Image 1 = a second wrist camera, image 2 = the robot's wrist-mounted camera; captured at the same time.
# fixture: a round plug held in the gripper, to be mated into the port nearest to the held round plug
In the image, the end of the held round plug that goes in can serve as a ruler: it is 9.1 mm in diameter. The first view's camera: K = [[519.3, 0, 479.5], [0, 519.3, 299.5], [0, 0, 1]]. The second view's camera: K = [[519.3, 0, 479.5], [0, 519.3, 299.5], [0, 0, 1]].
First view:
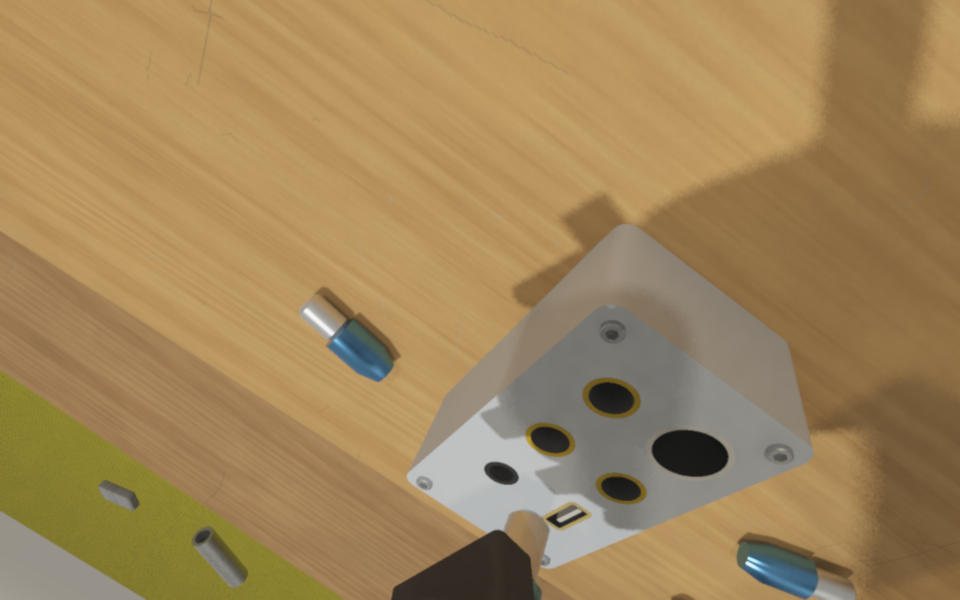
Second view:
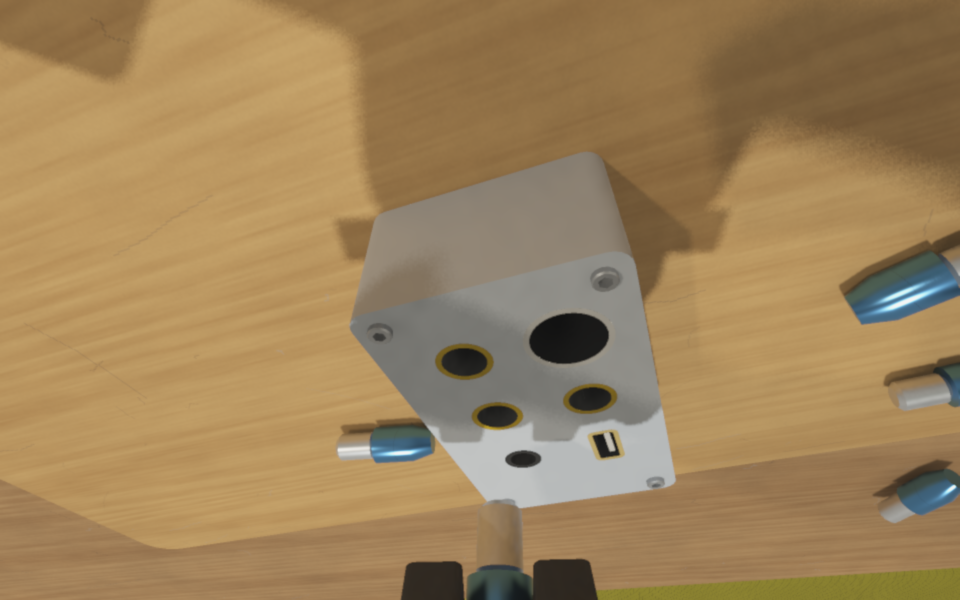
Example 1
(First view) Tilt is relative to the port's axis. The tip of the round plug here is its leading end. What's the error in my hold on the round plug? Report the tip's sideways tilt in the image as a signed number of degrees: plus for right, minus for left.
3°
